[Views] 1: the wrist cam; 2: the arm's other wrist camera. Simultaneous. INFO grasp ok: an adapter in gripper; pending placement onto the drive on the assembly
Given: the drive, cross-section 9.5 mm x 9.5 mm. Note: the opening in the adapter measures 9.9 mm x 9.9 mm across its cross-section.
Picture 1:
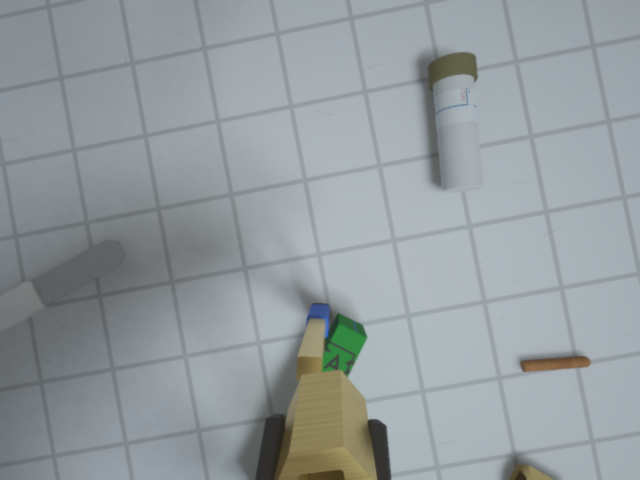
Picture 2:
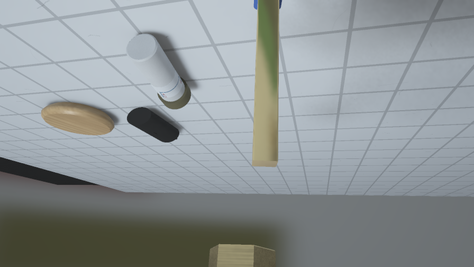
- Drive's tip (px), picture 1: (309, 369)
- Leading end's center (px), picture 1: (326, 403)
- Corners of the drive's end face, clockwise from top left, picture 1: (297, 356), (322, 357), (320, 382), (296, 380)
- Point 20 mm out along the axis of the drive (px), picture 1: (305, 388)
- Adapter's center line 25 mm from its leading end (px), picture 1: (324, 462)
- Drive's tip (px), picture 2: (264, 163)
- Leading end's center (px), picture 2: (242, 249)
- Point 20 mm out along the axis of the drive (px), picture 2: (263, 217)
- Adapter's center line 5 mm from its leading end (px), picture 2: (241, 264)
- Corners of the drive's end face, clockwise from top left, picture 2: (252, 160), (278, 161), (275, 167), (251, 166)
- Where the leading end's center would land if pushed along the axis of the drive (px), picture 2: (245, 163)
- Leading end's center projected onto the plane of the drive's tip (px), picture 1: (328, 369)
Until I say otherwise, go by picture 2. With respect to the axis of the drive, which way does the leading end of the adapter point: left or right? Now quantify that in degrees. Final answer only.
0°
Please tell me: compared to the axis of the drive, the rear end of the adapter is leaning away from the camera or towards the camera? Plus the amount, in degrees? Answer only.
Towards, 9°
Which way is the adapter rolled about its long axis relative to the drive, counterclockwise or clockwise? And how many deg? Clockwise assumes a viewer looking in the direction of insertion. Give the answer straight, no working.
Counterclockwise, 11°
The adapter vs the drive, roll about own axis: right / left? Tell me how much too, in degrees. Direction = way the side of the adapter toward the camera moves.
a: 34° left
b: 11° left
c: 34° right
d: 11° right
b
